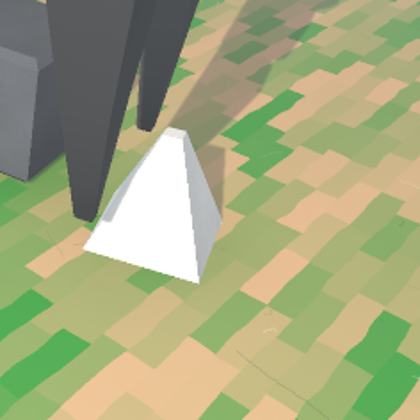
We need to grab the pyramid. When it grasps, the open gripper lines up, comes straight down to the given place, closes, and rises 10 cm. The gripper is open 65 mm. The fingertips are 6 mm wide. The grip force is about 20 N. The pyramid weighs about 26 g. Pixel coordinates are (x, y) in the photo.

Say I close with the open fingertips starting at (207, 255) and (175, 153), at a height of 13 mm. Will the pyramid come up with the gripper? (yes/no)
no
